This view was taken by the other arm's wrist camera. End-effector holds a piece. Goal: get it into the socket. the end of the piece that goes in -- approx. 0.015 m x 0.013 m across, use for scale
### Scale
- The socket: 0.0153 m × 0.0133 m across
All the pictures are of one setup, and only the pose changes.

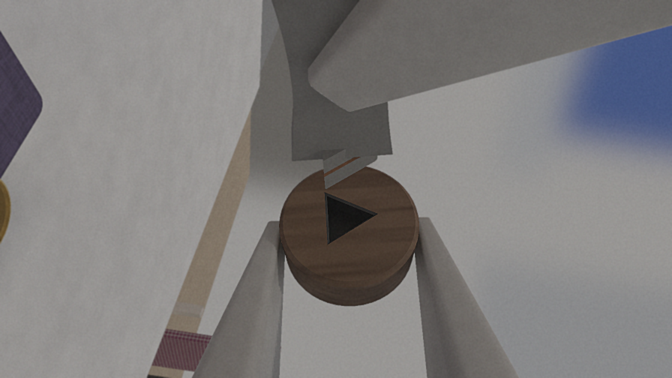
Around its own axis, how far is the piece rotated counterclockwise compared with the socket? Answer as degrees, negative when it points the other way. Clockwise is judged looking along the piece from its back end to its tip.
0.0
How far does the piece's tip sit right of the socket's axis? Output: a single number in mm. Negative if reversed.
0
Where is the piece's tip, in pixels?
(341, 163)
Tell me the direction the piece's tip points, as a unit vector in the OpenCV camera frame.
[0.02, 0.56, 0.83]

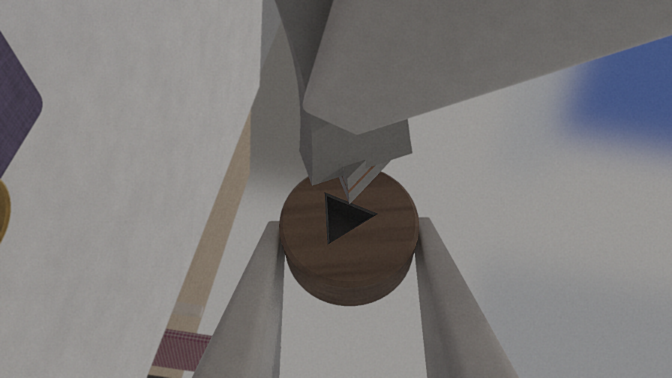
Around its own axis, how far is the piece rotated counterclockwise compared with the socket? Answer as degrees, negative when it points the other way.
14.9
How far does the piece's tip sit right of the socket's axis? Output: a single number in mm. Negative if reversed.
3
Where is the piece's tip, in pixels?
(356, 172)
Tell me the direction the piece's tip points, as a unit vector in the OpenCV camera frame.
[0.06, 0.52, 0.85]

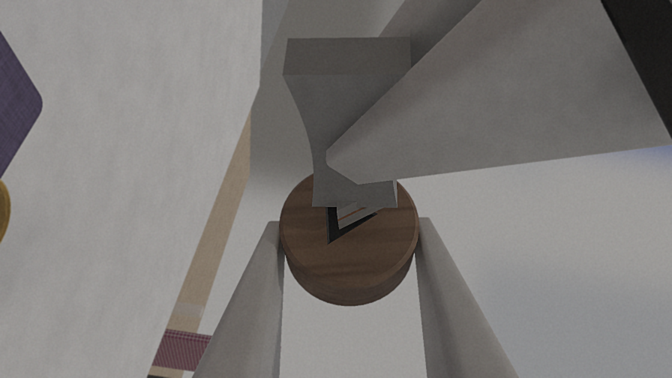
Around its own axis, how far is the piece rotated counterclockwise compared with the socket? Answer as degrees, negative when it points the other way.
-6.5
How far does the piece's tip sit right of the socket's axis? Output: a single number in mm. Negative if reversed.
4
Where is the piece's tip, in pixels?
(355, 206)
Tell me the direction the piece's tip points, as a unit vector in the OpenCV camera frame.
[0.05, 0.52, 0.85]

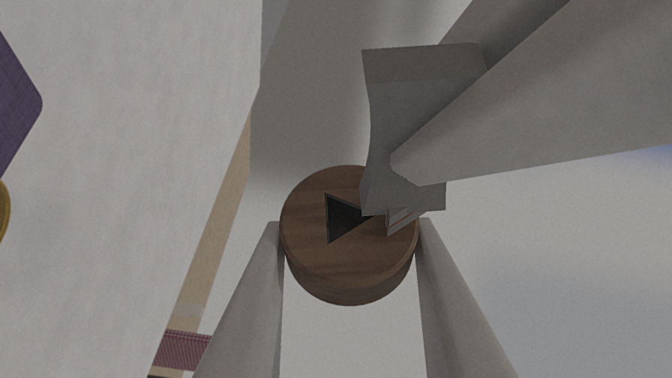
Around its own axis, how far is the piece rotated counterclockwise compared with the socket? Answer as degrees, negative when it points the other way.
0.0
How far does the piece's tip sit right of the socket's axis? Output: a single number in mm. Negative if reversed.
16
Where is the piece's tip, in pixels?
(399, 213)
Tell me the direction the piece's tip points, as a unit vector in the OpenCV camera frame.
[0.02, 0.55, 0.83]

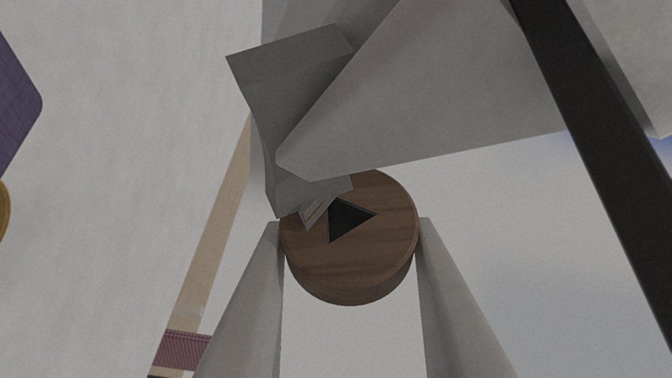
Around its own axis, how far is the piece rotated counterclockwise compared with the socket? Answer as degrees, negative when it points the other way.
20.3
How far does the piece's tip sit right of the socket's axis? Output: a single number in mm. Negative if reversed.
-9
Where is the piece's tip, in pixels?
(311, 206)
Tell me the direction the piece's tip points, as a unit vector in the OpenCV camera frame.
[0.02, 0.55, 0.84]

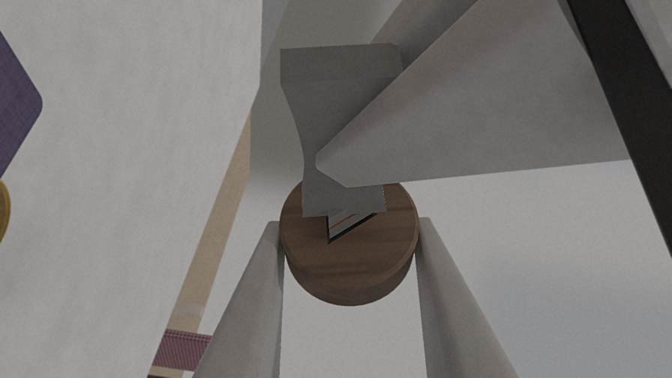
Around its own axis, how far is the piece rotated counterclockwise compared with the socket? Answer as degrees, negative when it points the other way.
0.0
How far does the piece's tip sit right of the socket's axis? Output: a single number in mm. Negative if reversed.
0
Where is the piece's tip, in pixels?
(343, 215)
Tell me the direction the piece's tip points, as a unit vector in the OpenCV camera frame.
[0.01, 0.56, 0.83]

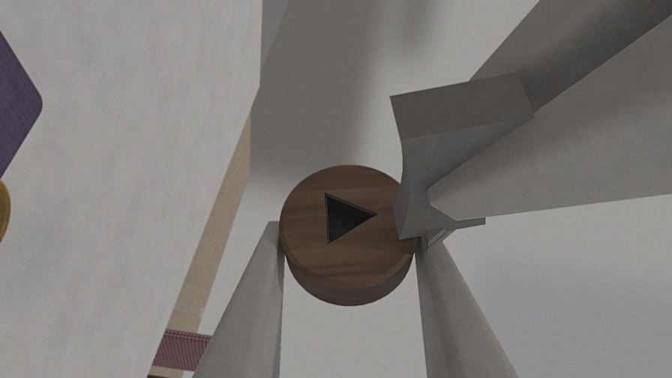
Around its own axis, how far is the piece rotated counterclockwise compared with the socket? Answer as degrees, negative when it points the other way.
4.0
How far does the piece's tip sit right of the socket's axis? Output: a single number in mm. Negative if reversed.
26
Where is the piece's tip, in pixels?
(435, 227)
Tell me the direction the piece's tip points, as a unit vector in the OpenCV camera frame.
[0.11, 0.45, 0.88]

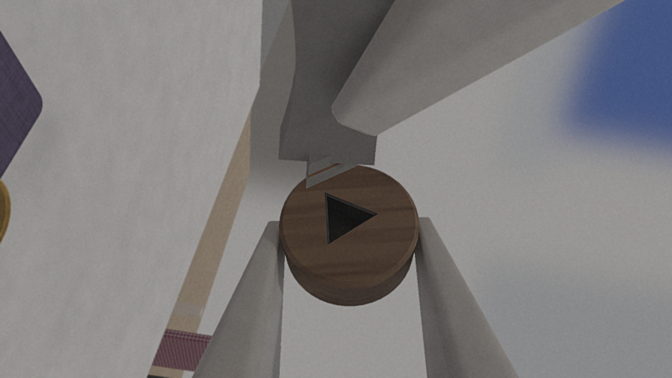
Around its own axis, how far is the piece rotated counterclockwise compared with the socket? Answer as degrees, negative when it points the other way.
-2.5
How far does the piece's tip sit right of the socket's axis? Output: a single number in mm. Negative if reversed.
-5
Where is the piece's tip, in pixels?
(323, 164)
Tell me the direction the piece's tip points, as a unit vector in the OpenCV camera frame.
[-0.14, 0.51, 0.85]
